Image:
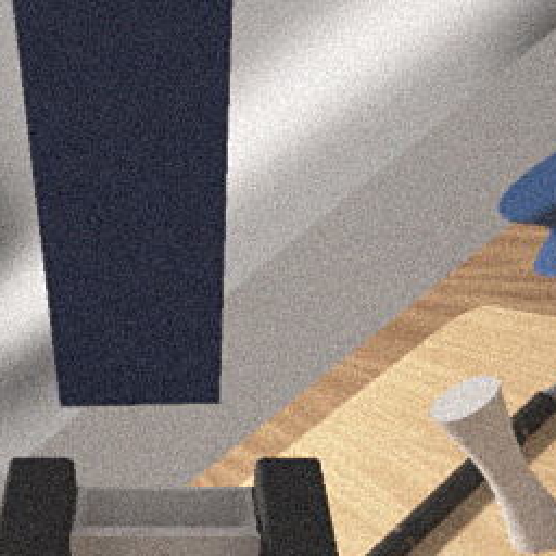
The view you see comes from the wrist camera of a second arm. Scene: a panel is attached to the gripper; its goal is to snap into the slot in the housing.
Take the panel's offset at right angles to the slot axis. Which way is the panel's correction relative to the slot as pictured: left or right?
Right
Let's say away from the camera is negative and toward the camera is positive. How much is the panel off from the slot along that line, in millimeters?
-8.3 mm
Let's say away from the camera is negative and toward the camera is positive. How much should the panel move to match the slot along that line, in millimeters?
+8.3 mm
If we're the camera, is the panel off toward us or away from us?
away from us
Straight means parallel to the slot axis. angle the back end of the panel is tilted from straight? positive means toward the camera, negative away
+5°
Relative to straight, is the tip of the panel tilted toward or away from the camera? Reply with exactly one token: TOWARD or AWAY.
AWAY
